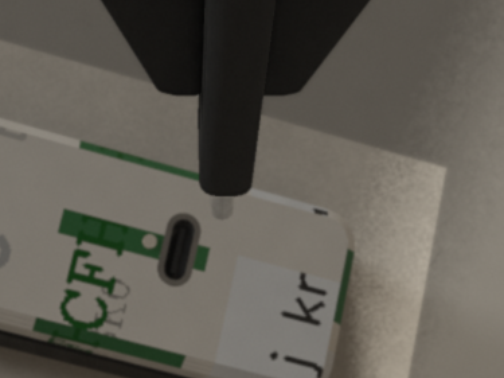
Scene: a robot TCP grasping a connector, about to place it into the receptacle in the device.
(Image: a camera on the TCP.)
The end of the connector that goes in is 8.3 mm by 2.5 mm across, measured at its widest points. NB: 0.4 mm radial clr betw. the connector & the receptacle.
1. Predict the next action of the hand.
Swing the connector's back end 10° right and 19° toward the bottom of the picture, pivoting on its leading end. Turn it 11° clockwise, as seen from its back end. Move the connector 4 mm right and 2 mm toward the top of the picture. Then guide it straight in.
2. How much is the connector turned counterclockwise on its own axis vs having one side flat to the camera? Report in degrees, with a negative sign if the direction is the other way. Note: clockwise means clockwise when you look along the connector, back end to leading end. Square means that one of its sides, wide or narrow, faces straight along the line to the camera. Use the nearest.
6
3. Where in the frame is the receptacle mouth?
(179, 249)
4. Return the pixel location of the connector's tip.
(220, 188)
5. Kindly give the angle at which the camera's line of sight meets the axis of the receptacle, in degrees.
16
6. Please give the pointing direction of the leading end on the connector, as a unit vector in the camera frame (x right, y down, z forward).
[-0.01, 0.50, 0.87]
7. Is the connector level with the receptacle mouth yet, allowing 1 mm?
No
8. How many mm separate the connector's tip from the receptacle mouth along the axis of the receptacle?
44 mm
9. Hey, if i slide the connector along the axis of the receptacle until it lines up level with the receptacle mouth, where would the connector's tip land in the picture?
(149, 262)
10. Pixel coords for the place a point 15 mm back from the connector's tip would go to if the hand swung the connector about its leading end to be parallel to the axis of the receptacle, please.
(256, 151)
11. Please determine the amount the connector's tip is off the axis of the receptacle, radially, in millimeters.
5
